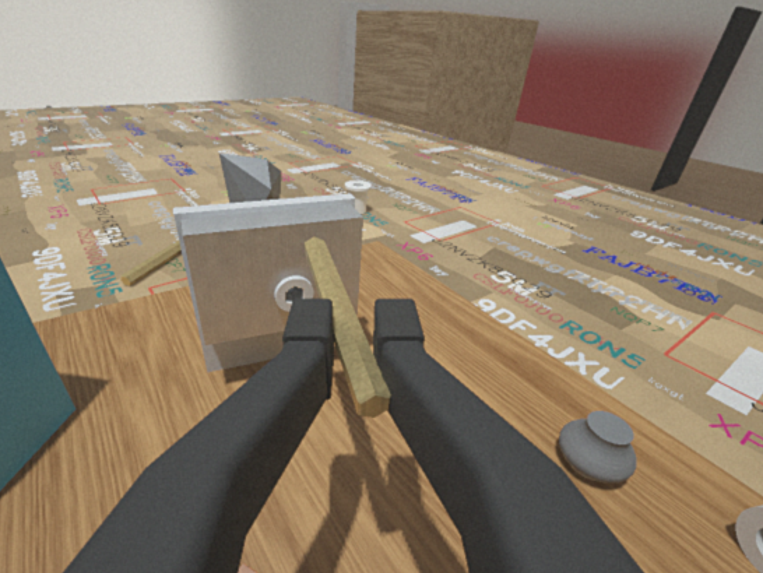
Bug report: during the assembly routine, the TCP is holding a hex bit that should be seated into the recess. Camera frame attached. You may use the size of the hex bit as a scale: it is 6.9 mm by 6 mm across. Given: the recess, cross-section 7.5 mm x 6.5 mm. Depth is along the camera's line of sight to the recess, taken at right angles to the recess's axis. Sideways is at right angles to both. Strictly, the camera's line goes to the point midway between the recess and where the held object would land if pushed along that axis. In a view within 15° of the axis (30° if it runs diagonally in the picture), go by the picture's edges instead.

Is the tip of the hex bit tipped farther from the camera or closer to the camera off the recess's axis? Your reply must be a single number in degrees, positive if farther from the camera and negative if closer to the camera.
3
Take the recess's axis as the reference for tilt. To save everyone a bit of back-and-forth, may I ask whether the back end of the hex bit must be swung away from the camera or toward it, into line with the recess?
Away
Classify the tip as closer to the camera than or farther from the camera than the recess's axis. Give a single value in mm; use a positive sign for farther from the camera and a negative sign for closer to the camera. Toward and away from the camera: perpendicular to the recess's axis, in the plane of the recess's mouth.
-20.3
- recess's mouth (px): [294, 295]
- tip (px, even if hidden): [314, 246]
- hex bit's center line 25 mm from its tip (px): [330, 290]
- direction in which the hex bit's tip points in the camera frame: [-0.24, -0.56, 0.79]
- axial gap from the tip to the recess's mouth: 11.7 mm
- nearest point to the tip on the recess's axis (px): [303, 313]
